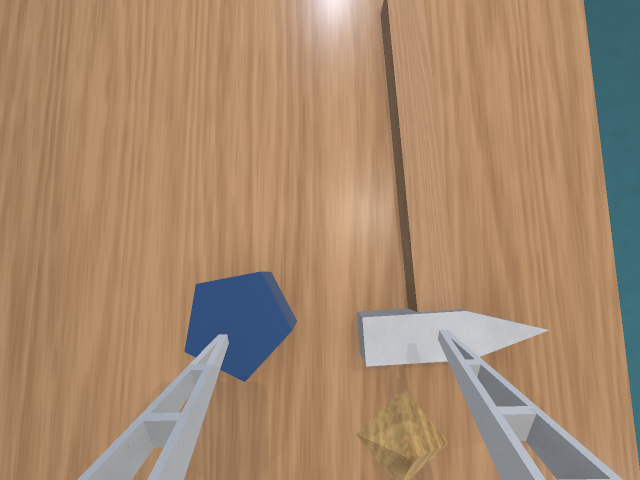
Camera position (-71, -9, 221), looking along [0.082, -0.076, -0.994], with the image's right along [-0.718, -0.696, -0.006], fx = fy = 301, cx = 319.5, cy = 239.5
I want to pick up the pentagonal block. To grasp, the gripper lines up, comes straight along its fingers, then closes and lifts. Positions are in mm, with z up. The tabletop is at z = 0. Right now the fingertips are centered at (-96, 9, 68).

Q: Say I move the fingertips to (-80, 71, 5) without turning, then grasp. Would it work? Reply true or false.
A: false

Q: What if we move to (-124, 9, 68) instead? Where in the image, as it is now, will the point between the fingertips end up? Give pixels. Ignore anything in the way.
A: (374, 377)

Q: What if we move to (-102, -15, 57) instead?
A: (372, 307)

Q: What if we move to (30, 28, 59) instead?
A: (143, 195)

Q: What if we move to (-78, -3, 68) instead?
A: (324, 293)

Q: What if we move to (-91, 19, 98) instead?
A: (309, 362)

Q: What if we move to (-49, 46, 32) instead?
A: (233, 313)

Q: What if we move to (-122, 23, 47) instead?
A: (348, 382)
